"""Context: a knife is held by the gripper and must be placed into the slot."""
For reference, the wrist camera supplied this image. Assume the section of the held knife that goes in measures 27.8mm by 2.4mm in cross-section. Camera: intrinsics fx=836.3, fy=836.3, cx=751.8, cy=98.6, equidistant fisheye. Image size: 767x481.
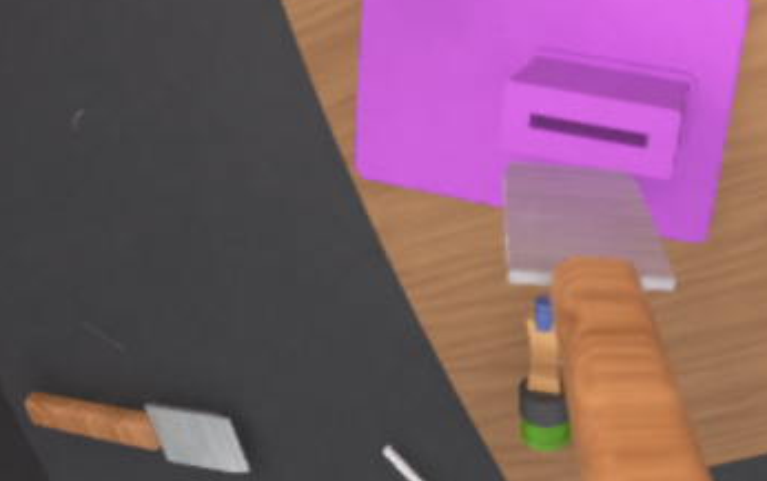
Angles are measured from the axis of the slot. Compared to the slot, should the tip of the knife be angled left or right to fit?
Right.
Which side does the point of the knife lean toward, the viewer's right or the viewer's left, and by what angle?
The viewer's left, 16.6°
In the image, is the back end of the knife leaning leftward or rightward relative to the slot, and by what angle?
Rightward, 16.6°
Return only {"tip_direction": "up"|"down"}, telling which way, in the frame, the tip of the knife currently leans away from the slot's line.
{"tip_direction": "up"}
